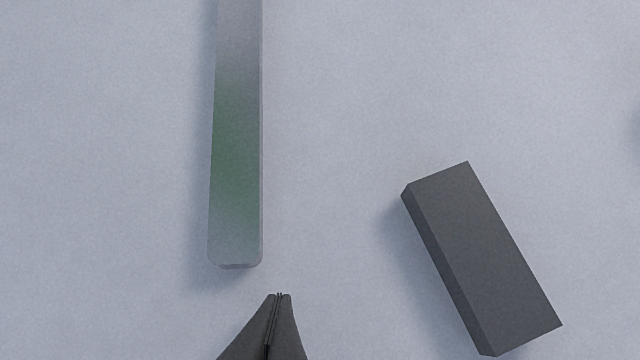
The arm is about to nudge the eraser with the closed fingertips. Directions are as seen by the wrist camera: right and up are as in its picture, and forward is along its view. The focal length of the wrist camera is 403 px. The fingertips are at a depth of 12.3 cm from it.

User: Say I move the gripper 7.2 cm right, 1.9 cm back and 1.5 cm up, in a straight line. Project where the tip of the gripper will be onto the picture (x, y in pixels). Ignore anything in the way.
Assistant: (552, 274)

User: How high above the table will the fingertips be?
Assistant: 3.1 cm

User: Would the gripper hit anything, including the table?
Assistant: No.

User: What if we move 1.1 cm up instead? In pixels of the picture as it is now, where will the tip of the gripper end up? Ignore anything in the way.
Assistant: (279, 272)

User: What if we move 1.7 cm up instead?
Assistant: (279, 252)
